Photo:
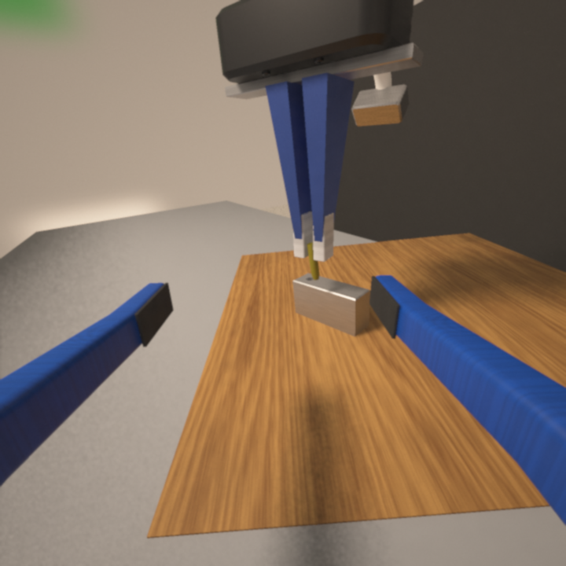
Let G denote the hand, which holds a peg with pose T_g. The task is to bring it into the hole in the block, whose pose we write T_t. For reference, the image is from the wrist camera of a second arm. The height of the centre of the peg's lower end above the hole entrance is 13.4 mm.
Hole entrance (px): (309, 279)
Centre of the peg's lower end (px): (316, 279)
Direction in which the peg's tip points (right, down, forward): [0.17, 0.92, 0.36]
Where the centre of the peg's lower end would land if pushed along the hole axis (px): (316, 294)
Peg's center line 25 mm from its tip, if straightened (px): (314, 248)

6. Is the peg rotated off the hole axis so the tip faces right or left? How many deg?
Right, 4.6°

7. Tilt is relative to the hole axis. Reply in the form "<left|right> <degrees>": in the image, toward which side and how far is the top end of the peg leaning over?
left 4.6

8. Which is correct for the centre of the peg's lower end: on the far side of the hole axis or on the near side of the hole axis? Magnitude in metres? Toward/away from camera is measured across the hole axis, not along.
Hard to tell from this view: probably between 0.0330 m to the near side and 0.0230 m to the near side. I'd look again from closer, or from another side.
